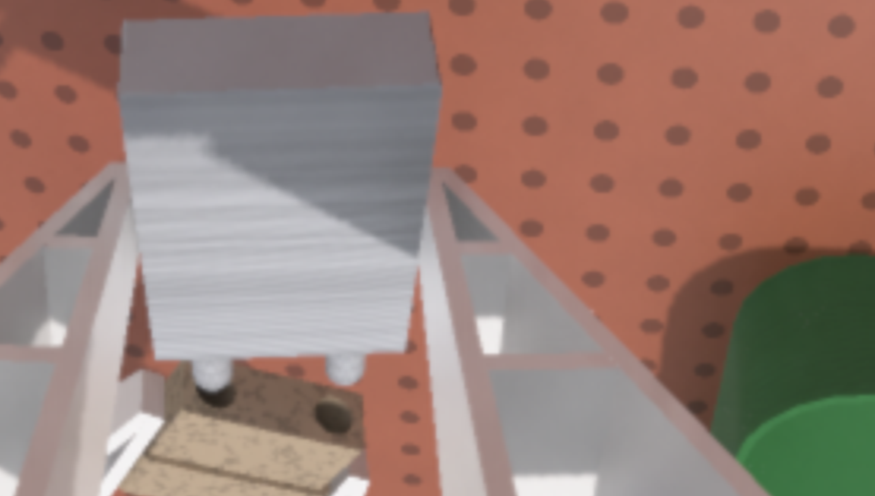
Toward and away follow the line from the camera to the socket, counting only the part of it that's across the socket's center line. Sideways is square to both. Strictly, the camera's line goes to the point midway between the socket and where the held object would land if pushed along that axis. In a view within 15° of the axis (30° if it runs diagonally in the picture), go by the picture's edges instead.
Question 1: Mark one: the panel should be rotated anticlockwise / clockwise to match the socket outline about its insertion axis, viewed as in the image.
clockwise

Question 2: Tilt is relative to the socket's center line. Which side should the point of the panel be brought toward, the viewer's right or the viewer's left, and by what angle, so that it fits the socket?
The viewer's left, 19°

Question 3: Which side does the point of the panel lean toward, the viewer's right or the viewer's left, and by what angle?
The viewer's right, 19°

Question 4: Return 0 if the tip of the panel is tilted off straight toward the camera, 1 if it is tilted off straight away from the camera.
1

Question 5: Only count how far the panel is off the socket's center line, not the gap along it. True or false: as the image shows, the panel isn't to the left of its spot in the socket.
False

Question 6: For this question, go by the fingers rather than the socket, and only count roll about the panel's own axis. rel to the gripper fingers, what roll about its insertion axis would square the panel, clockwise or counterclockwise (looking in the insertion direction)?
clockwise

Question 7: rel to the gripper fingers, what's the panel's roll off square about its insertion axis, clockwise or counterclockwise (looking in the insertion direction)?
counterclockwise

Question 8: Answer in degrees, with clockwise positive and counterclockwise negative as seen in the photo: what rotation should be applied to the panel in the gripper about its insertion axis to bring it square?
+3°
